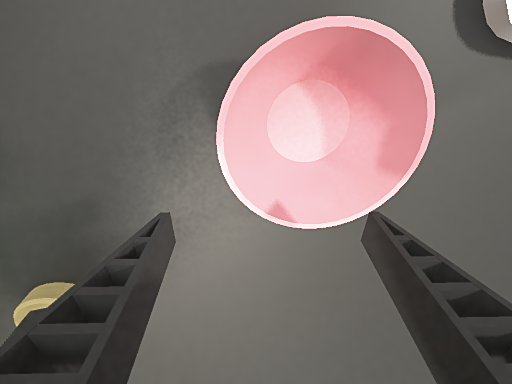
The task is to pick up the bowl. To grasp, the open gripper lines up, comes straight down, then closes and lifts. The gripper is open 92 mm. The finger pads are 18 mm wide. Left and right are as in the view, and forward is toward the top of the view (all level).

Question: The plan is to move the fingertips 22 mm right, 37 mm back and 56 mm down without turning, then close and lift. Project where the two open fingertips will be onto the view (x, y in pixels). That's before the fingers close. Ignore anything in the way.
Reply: (231, 218) and (353, 217)

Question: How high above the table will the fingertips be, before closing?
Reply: 15 mm

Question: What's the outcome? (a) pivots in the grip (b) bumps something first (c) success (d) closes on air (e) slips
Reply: d

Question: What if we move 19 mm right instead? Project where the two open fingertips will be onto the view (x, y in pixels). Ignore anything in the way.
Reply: (213, 227) and (403, 226)

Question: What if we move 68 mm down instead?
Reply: (197, 166) and (327, 166)

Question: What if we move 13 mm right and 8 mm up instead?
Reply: (196, 239) and (399, 237)
